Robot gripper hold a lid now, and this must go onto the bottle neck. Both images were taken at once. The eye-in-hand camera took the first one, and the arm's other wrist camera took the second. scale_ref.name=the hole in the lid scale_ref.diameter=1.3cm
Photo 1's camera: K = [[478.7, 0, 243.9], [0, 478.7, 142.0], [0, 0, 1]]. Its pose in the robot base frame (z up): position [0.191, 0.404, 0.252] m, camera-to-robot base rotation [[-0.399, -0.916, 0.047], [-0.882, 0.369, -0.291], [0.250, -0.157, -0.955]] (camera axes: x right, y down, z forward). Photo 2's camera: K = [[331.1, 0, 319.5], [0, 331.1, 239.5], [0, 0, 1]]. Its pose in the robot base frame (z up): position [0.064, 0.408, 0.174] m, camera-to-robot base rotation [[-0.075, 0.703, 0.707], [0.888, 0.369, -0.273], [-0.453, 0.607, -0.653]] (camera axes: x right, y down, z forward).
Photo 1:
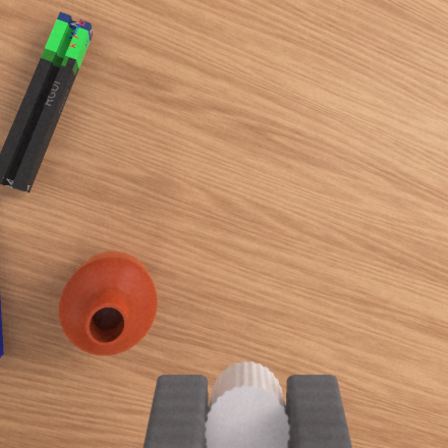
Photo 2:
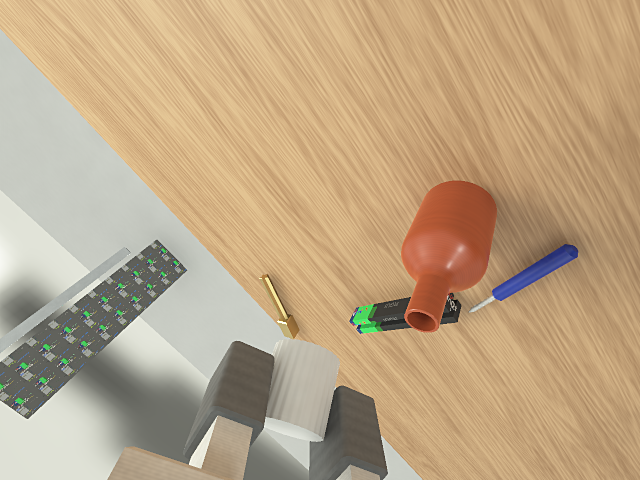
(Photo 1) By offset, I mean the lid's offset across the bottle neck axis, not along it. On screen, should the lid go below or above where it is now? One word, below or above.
above

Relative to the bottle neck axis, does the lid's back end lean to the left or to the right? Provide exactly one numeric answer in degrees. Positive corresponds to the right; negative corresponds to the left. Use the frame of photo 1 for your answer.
-14
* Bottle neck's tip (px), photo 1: (107, 324)
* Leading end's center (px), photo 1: (246, 399)
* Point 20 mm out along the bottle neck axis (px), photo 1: (105, 341)
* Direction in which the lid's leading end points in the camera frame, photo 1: [0.00, 0.17, 0.99]
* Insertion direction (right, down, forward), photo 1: [-0.25, 0.16, 0.96]
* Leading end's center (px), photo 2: (307, 354)
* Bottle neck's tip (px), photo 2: (421, 321)
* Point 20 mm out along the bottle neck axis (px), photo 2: (405, 370)
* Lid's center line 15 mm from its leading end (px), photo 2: (288, 420)
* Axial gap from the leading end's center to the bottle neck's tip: 40 mm
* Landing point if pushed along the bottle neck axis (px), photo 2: (366, 251)
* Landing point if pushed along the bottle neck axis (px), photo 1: (213, 353)

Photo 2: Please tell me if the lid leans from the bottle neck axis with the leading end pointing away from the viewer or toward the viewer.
Toward

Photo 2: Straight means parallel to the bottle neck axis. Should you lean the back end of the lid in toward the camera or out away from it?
toward
